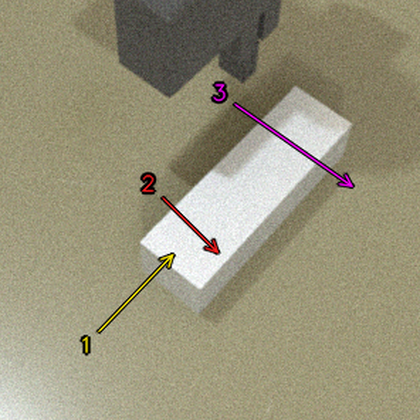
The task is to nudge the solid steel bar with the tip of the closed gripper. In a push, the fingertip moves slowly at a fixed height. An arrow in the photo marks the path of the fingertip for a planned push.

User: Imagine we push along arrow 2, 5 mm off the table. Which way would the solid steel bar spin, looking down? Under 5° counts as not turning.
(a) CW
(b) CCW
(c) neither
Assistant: b
